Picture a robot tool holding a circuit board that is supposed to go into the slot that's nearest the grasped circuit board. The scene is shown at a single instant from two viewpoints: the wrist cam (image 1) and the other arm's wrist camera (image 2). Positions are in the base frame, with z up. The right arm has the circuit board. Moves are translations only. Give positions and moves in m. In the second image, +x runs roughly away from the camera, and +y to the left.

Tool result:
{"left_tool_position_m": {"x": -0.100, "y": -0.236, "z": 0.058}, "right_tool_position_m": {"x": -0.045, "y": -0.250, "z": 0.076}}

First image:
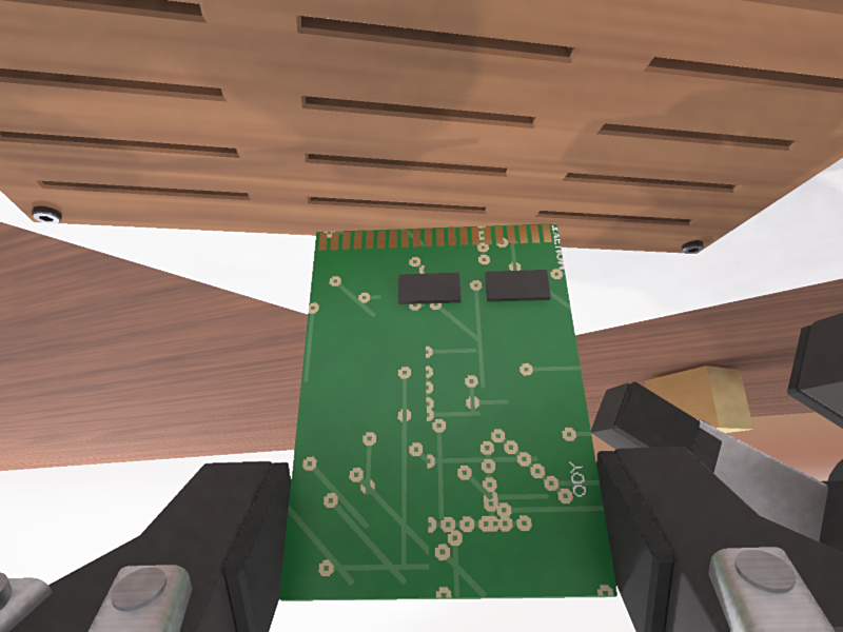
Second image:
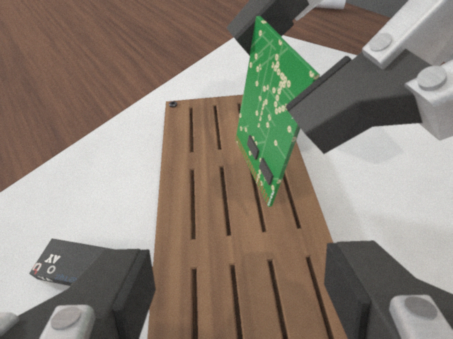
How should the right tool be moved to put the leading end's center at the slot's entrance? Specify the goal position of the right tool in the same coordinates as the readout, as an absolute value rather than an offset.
{"x": -0.043, "y": -0.253, "z": 0.055}

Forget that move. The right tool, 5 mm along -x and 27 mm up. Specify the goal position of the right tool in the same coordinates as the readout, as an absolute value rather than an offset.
{"x": -0.050, "y": -0.250, "z": 0.103}
